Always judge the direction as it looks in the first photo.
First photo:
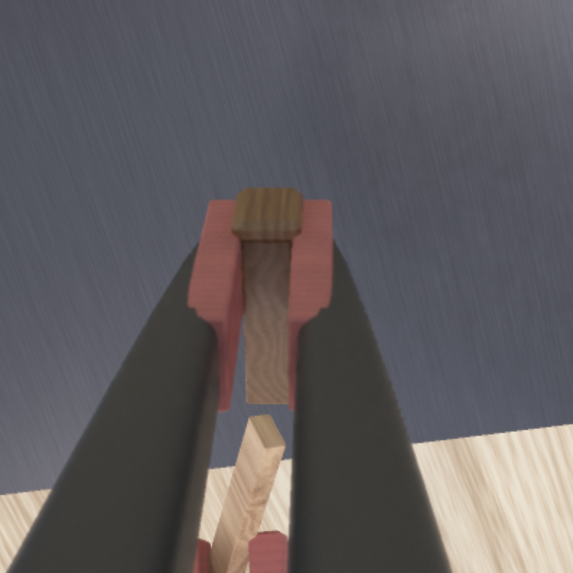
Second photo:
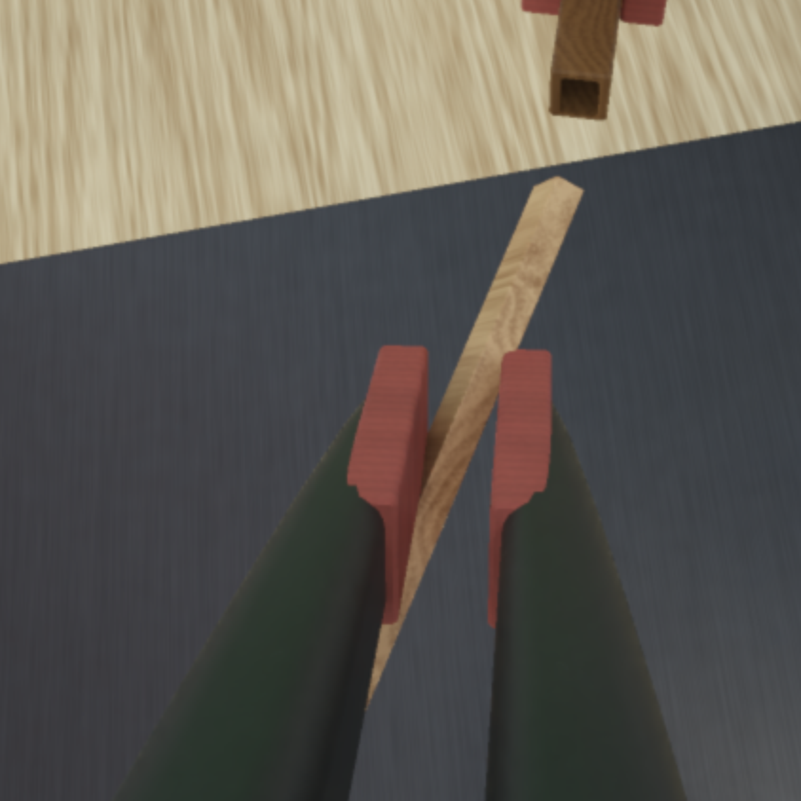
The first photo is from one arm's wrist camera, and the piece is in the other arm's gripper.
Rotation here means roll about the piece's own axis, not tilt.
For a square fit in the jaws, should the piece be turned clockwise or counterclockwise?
clockwise
